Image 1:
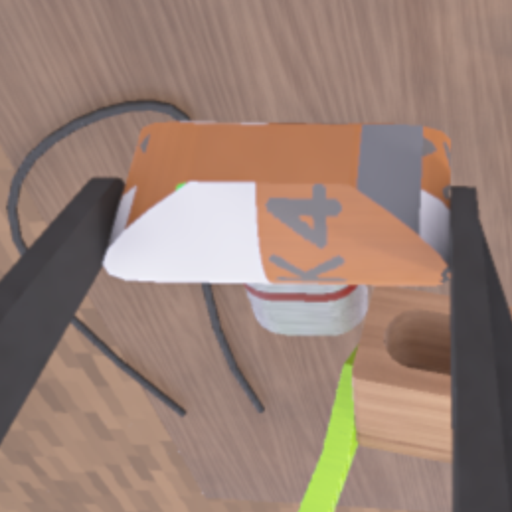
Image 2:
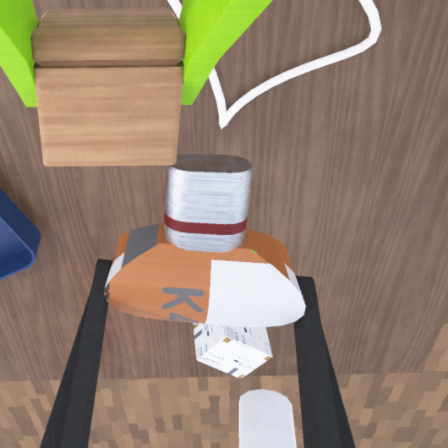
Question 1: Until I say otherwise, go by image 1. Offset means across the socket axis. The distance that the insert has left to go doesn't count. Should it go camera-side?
Yes.
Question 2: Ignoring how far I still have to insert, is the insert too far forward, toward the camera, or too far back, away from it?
It's too far back.
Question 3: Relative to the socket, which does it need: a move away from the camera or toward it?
toward
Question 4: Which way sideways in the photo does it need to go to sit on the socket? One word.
right
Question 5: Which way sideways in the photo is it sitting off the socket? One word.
left
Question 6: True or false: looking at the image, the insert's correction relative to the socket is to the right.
True
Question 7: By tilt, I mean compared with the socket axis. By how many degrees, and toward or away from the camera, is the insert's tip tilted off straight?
6 degrees, away from the camera.
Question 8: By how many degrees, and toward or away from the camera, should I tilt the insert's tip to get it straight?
6 degrees, toward the camera.
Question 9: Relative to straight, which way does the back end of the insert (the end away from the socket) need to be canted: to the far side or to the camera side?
Far side
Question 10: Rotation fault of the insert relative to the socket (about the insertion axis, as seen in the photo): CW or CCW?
CCW
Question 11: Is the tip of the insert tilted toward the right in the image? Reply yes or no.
yes
